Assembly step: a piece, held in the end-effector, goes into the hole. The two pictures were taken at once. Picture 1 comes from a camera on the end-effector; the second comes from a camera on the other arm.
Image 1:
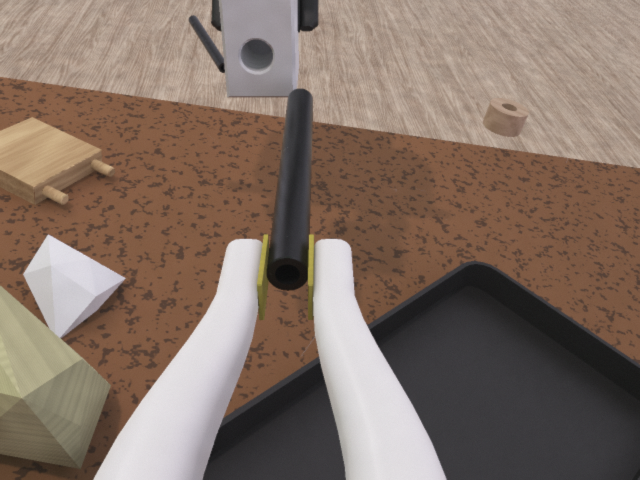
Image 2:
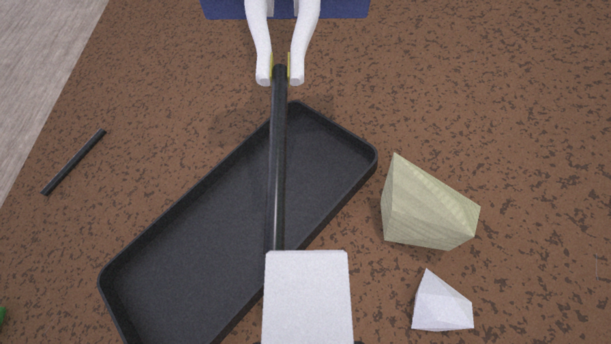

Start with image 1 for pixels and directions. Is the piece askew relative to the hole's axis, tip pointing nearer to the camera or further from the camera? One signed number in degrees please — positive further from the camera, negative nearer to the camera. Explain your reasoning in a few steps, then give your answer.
Tip at (300, 100)
50 mm back along its center line: (295, 166)
If it were straight, that would be at (295, 171)
The difference has a component of 5.0 px nearer to the camera
At about 3.31 px/mm, that's 5.0 / 3.31 = 1.5 mm
Its rear end leans asin(1.5 / 50) = 2° that way, so its tip points further from the camera
Answer: 2

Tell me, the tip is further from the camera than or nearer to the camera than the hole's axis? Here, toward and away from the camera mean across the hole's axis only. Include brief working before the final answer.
Image 1: tip at (300, 100), hole at (256, 56)
Image 2: tip at (273, 253), hole at (309, 259)
Let g be the gap along the axis, d the offset away from image 1's camera, and s the offset to the right in image 1
s ≈ 16.5 mm
In image 1 it looks 9.6 mm out along the axis: 0.33 g + 0.94 d - 0.11 s = 9.6
In image 2 it looks 2.4 mm out along the axis: 0.99 g - 0.14 d - 0.03 s = 2.4
Solving: g = 4.4 mm, d = 10.6 mm
Answer: further

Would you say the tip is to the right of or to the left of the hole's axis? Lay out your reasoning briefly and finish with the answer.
Tip at (300, 100), hole at (256, 56)
Gap along the axis ≈ 4.4 mm
Pushed straight in, it lands at (300, 95)
Its miss has a component of 49.7 px to the right
Scale that way ≈ 3.01 px/mm
Offset = 49.7 / 3.01 = 16.5 mm
Answer: right
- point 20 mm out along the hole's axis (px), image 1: (251, 78)
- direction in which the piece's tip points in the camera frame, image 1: [0.00, -0.54, 0.84]
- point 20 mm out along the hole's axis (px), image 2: (308, 205)
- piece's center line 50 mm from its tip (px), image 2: (277, 146)
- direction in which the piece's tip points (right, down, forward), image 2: [0.01, 0.91, -0.41]
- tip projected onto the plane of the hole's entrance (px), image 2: (273, 264)
